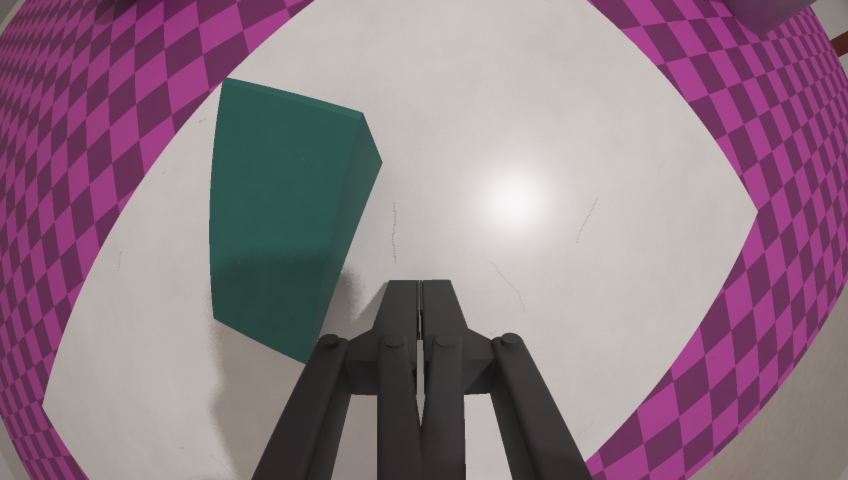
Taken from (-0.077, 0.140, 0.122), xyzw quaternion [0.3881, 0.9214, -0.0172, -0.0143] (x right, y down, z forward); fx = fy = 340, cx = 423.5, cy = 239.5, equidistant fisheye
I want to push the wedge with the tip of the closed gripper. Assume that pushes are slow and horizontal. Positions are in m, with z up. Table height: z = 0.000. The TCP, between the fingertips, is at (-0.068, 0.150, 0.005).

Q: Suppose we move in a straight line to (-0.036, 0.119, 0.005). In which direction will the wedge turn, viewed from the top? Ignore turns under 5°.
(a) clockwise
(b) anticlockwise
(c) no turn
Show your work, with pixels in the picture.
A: The push goes from (419, 294) to (298, 293).
In the picture, it goes mostly left.
The center of mass is at (285, 209). Projected to the push's height, it's at (296, 212).
The push's line passes below the center of mass.
Pushing left, below the center of mass, turns it clockwise.
Answer: a

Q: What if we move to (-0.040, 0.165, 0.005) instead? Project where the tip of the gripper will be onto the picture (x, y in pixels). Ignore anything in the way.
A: (397, 376)

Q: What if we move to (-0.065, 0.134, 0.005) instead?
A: (381, 267)
